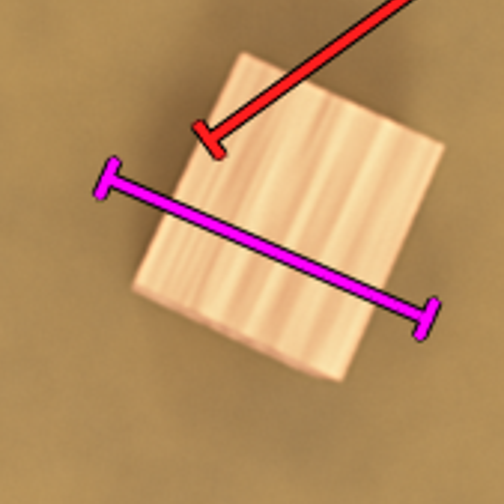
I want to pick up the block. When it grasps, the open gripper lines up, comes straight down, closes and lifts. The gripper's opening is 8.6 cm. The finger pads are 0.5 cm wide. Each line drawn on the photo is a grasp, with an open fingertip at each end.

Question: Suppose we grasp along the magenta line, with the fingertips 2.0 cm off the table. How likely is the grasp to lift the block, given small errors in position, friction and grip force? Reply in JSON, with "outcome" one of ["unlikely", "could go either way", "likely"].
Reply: {"outcome": "likely"}
